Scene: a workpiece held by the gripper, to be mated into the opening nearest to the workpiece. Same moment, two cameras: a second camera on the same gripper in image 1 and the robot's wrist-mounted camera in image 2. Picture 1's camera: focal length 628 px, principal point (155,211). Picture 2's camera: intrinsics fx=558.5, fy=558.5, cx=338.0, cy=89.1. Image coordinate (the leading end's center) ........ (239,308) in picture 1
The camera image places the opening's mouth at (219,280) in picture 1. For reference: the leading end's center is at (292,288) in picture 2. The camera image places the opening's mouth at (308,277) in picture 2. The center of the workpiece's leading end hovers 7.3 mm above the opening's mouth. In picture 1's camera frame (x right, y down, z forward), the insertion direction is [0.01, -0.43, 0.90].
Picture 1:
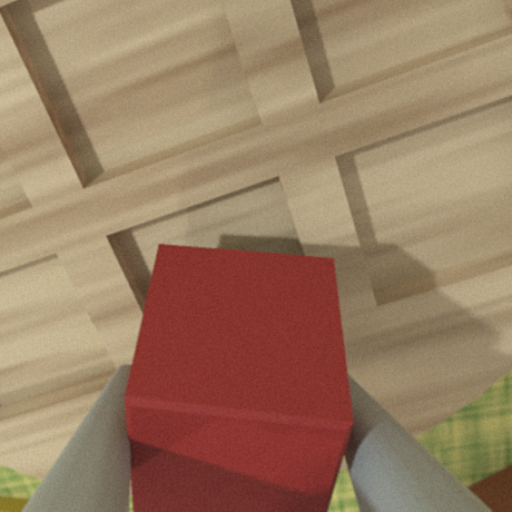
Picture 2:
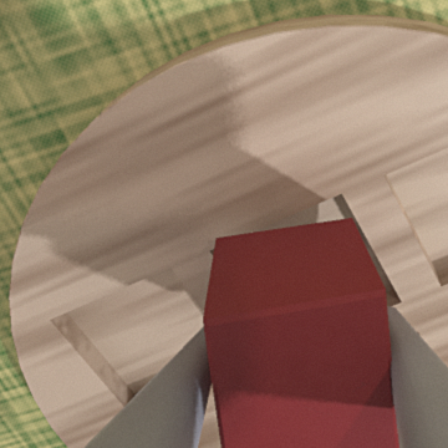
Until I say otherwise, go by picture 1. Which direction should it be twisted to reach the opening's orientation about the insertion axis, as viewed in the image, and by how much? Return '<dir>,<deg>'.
counterclockwise,21
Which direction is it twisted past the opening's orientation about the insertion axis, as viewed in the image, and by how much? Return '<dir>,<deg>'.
clockwise,21
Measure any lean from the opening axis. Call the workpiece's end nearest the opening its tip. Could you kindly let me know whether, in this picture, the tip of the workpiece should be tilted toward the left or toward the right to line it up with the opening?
The tip should be tilted toward the left.
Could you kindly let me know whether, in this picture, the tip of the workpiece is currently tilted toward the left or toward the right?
The tip is tilted toward the right.
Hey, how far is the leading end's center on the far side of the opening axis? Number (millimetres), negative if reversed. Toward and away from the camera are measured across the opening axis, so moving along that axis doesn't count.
3.3
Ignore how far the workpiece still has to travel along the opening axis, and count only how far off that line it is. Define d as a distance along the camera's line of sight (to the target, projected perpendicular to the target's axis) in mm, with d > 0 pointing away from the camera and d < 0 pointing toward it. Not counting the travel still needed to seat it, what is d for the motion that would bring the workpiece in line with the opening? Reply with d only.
-3.3
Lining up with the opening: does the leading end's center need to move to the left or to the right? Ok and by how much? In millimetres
3.1 mm left
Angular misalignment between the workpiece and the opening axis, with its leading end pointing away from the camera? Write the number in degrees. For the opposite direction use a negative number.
-10
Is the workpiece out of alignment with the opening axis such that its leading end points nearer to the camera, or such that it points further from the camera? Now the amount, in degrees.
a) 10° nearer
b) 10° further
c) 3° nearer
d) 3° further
a
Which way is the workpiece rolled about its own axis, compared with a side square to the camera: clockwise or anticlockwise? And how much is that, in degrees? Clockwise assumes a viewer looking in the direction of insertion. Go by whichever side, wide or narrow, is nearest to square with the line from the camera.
1° clockwise
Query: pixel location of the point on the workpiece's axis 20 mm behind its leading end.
(235,384)
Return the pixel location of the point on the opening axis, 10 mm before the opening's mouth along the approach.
(223,305)
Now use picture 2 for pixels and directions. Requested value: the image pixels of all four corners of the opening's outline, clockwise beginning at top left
(209,250), (341,193), (402,302), (278,351)
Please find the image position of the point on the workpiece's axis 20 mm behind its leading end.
(298,333)
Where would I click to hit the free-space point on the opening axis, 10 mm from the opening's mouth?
(307,303)
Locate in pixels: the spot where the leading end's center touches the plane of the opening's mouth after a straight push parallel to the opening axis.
(293,270)
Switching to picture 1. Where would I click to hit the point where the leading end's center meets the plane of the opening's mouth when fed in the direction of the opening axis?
(235,290)
